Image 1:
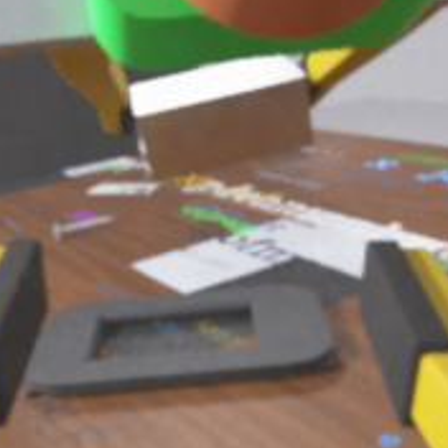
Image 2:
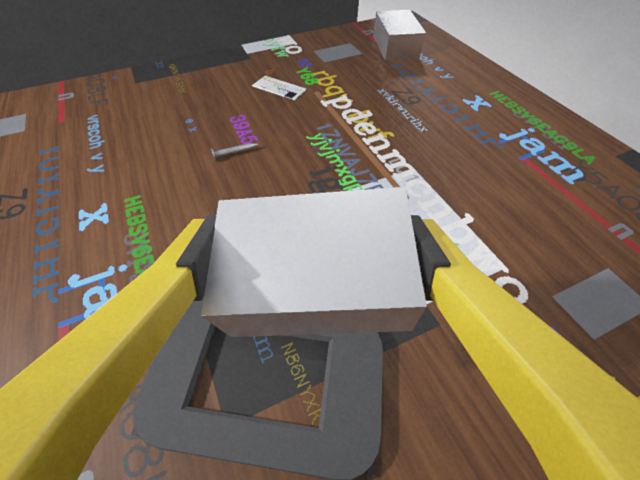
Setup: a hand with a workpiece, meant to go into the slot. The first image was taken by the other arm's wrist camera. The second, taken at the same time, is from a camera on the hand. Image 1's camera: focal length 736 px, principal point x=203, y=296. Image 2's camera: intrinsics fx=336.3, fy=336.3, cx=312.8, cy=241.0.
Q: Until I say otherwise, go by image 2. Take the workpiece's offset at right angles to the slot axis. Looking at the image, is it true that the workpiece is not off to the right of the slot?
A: No
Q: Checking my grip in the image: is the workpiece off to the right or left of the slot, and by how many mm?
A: Right, 29.5 mm
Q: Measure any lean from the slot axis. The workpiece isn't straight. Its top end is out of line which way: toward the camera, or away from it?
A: toward
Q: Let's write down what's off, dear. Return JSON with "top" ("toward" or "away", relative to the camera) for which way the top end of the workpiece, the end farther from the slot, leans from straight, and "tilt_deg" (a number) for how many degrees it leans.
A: {"top": "toward", "tilt_deg": 6}
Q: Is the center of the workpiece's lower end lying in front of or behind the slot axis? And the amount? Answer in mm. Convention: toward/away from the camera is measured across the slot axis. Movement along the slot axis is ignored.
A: 7.1 mm behind
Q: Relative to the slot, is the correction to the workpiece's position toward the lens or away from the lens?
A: Toward the lens
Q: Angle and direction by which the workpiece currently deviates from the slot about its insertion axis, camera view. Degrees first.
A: 8° counterclockwise
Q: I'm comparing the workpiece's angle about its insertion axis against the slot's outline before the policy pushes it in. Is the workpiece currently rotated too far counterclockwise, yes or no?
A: Yes.
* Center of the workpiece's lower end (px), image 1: x=223, y=148
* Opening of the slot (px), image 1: x=175, y=327
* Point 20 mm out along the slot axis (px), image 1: x=169, y=280
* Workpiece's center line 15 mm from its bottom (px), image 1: x=216, y=109
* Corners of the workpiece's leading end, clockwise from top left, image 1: x=142, y=150, x=286, y=116, x=314, y=145, x=152, y=184
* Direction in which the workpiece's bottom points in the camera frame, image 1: [0.18, 0.84, 0.51]
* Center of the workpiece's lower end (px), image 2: x=318, y=280
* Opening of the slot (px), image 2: x=261, y=371
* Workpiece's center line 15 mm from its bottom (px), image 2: x=313, y=262
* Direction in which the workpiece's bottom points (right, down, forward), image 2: [0.11, 0.48, 0.87]
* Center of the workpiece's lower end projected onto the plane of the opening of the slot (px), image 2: x=317, y=343
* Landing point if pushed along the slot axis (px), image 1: x=237, y=304
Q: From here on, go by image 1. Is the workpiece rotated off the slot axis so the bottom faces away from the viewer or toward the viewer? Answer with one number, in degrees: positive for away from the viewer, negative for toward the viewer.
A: +8
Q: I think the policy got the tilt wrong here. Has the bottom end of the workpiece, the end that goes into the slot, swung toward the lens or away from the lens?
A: away
